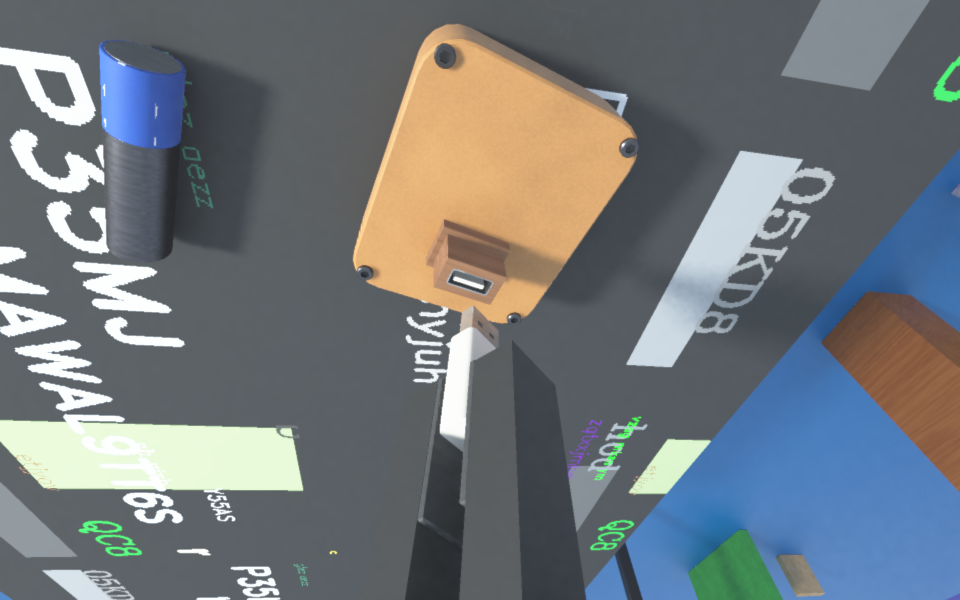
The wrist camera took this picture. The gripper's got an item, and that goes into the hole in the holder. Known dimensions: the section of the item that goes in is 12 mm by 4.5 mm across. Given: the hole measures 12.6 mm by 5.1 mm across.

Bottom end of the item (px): (480, 321)
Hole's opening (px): (470, 282)
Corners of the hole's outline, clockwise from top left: (454, 269), (492, 282), (485, 294), (447, 282)
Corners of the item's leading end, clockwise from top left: (461, 312), (473, 304), (498, 330), (486, 337)
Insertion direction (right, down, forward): [-0.07, -0.64, 0.77]
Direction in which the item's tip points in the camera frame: [0.03, -0.58, 0.82]
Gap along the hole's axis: 9.4 mm
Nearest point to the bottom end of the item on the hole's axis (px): (471, 302)
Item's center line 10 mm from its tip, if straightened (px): (482, 346)
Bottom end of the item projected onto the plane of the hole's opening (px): (478, 300)
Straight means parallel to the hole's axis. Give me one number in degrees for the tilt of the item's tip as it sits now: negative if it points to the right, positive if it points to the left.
-5.5°
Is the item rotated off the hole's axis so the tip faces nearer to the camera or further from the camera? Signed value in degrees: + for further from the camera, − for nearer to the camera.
+5.0
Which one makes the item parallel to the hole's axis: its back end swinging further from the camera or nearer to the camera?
Further
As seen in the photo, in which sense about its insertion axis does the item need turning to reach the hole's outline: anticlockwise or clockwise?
anticlockwise
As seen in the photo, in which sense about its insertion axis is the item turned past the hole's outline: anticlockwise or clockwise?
clockwise
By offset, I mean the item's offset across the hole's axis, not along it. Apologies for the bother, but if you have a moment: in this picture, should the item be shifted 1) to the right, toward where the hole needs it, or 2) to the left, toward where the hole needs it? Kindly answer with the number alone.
2
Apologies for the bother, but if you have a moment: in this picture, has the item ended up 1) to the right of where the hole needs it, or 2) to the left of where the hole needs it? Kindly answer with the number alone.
1
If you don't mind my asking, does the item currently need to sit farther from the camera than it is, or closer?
closer
